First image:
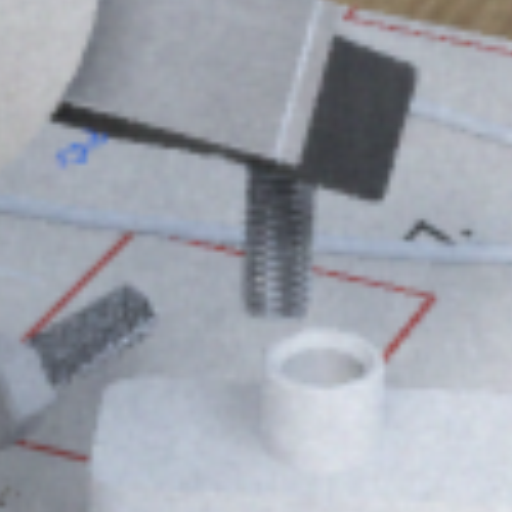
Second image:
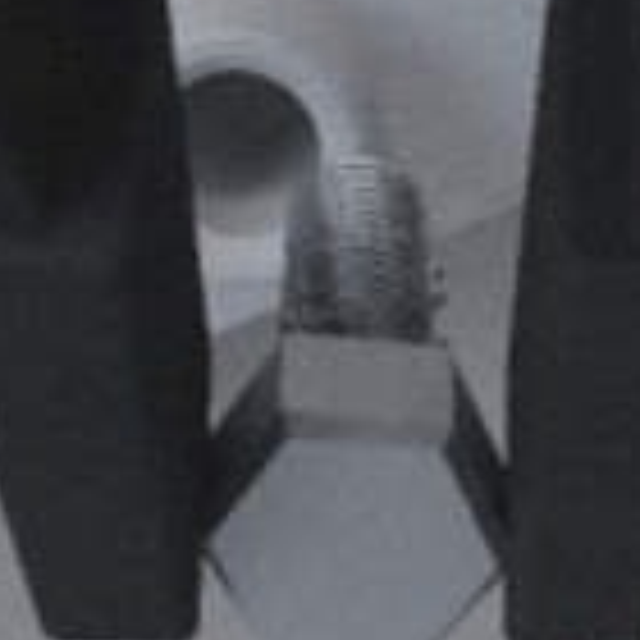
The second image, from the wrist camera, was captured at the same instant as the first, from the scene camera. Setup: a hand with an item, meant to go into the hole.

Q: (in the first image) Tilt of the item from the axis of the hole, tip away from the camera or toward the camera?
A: Toward
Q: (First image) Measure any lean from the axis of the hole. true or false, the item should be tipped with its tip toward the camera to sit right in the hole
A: false
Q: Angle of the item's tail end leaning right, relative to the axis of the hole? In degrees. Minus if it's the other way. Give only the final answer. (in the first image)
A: 1
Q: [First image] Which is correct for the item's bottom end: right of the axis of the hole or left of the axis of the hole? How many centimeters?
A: 0.67 cm left
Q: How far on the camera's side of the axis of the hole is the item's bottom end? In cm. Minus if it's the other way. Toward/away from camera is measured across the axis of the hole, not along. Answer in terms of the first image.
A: -0.52
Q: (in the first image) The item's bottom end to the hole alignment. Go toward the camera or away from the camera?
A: Toward
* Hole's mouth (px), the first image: (322, 359)
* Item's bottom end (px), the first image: (276, 307)
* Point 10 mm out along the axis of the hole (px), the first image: (324, 297)
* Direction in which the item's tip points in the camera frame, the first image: [-0.07, 0.88, 0.47]
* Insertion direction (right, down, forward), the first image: [-0.07, 0.86, 0.51]
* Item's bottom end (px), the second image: (358, 221)
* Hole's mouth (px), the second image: (237, 164)
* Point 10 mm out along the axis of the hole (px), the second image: (227, 225)
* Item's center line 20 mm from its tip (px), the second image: (356, 375)
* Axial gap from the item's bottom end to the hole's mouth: 0.52 cm
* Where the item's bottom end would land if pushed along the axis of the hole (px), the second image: (360, 190)
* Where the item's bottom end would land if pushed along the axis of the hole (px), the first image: (275, 339)
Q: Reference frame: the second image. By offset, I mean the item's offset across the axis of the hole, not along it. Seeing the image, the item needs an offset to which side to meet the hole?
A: The left
